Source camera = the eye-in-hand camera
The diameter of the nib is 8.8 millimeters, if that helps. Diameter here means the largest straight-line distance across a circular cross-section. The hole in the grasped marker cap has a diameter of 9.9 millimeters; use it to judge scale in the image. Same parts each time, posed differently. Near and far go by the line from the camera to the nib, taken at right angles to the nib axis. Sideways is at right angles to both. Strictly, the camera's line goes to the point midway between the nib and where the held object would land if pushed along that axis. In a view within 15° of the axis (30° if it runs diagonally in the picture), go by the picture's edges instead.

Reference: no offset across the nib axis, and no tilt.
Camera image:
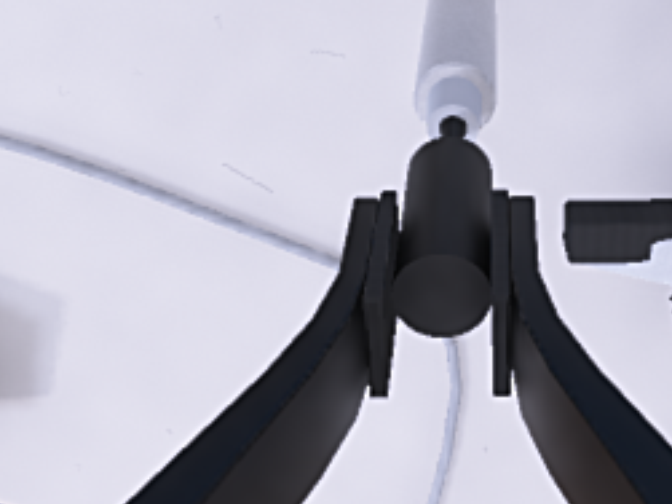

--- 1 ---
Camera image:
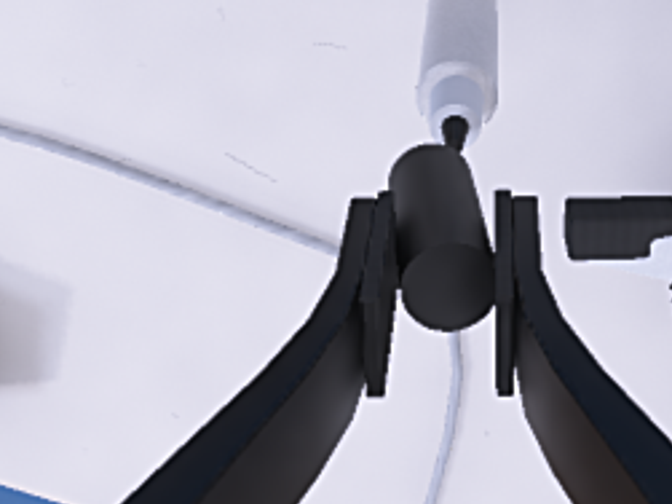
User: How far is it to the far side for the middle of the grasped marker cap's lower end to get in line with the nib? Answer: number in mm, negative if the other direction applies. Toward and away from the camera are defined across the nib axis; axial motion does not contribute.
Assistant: -0.4

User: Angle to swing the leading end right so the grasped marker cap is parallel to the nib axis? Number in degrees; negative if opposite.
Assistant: 7

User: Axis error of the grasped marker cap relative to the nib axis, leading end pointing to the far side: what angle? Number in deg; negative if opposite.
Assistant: 7

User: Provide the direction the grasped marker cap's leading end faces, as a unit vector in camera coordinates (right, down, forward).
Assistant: [-0.15, -0.33, 0.93]

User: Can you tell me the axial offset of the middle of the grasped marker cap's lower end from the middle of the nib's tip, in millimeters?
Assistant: 9.4

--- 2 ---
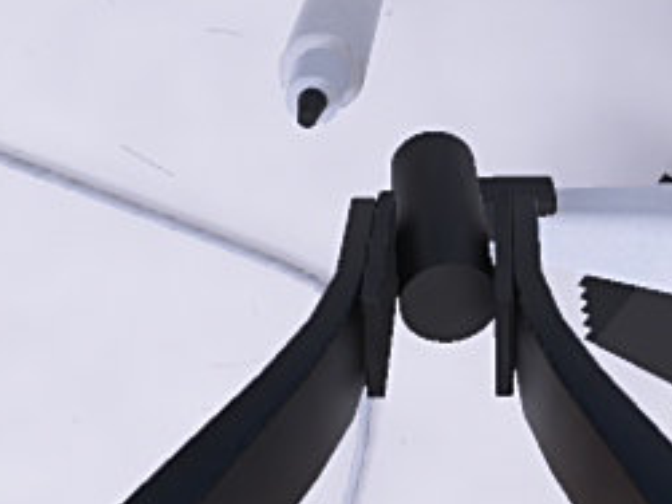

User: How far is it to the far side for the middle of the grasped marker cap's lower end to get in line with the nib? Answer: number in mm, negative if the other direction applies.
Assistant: -1.4

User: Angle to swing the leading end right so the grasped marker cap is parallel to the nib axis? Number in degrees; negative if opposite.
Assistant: 7

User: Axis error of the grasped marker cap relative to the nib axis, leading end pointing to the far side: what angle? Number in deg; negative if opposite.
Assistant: -3

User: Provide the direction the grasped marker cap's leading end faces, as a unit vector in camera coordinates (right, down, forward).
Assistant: [-0.13, -0.48, 0.87]

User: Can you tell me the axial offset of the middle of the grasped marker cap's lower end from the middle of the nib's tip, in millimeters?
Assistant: 3.6

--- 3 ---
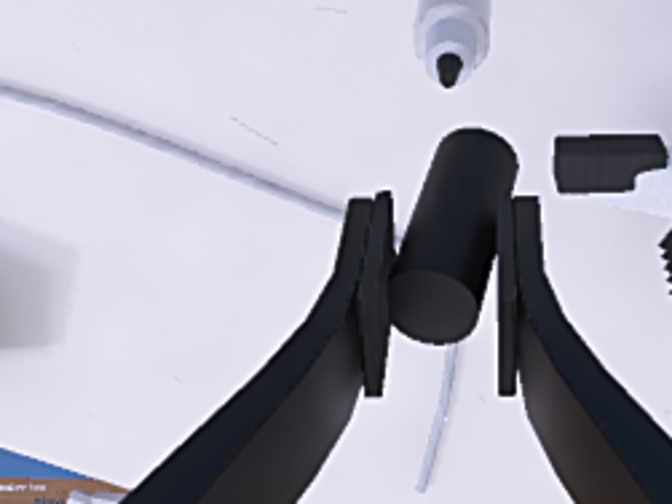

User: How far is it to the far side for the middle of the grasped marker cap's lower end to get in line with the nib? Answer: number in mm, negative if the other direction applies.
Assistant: -1.8

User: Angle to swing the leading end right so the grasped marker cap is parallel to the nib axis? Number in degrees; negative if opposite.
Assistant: -10

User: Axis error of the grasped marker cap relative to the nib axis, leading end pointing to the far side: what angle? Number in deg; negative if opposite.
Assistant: -8

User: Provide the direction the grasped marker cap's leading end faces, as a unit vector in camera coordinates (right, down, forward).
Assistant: [0.16, -0.52, 0.84]

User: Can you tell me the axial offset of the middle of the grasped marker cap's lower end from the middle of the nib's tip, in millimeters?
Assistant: 22.1

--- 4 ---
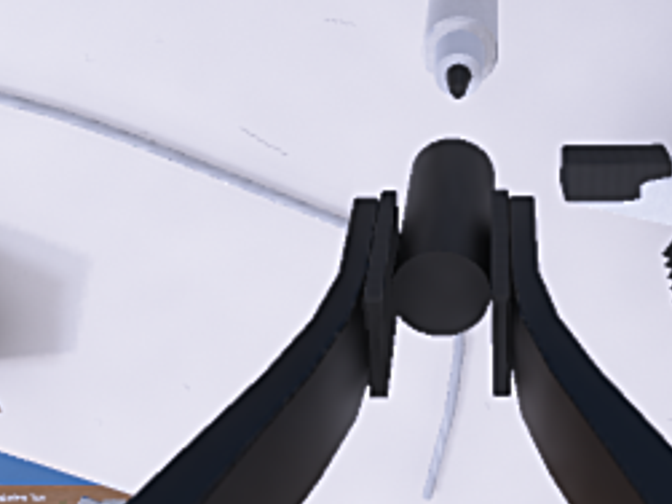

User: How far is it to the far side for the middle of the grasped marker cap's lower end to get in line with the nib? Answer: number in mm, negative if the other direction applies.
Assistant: -1.5

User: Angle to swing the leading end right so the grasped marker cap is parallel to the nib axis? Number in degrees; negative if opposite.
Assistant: -1

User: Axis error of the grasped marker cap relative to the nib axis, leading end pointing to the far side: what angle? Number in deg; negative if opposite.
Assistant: 1

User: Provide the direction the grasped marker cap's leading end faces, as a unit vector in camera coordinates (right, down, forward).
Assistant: [0.00, -0.39, 0.92]

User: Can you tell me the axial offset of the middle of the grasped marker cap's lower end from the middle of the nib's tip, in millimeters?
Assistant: 24.6

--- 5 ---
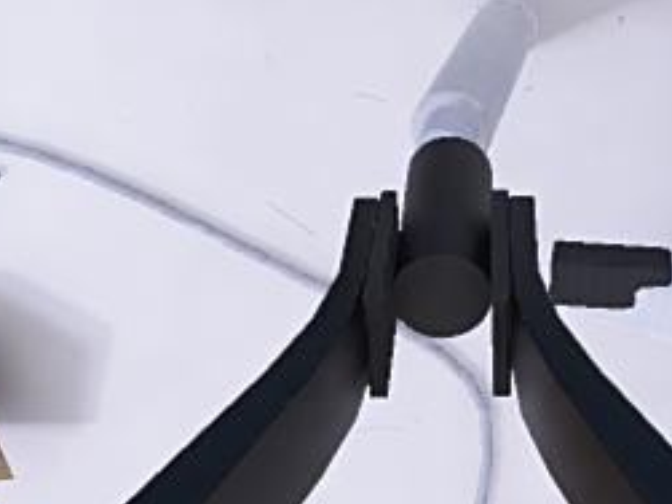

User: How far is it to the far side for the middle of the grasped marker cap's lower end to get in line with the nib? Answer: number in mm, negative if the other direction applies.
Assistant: 3.2

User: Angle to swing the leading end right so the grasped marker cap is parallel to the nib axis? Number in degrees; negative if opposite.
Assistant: 10

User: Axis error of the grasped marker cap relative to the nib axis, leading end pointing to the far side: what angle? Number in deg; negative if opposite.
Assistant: -1

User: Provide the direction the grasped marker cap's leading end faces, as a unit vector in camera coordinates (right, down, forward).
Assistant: [-0.02, -0.41, 0.91]

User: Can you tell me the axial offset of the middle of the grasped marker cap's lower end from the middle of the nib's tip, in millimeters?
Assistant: 4.3

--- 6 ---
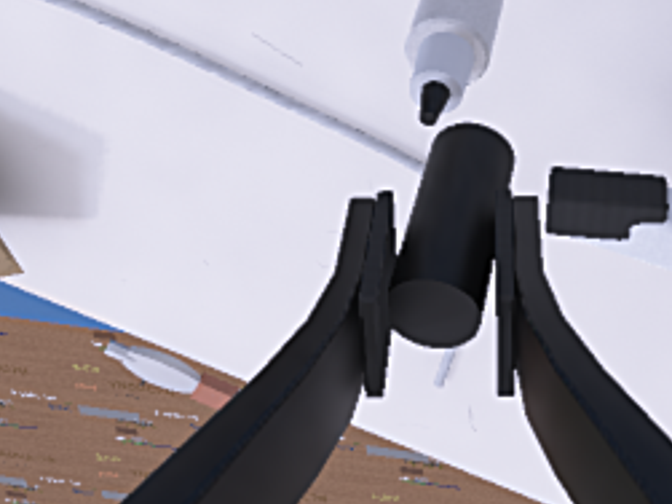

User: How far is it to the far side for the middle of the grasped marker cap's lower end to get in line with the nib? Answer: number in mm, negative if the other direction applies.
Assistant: -0.1

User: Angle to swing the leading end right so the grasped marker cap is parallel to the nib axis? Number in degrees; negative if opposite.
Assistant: -1

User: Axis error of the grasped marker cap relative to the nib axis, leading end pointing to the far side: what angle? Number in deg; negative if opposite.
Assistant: 0

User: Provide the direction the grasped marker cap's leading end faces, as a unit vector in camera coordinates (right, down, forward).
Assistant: [0.13, -0.58, 0.80]

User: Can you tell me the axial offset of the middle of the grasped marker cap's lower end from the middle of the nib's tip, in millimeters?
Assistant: 4.8

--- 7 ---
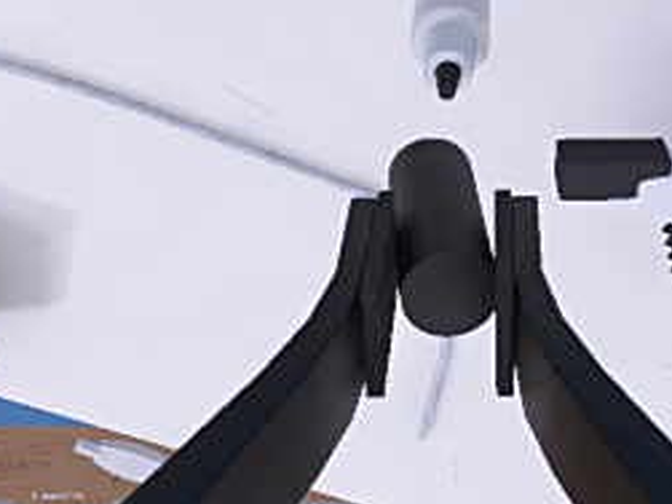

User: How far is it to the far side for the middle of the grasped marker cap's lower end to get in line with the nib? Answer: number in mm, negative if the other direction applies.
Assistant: -3.3

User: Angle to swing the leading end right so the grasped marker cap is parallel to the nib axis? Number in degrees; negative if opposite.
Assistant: 7

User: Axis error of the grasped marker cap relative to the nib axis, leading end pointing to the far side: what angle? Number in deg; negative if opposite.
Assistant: 7

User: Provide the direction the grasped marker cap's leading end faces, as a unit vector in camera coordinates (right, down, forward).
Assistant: [-0.15, -0.40, 0.90]

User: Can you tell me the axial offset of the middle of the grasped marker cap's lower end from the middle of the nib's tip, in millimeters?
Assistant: 16.7
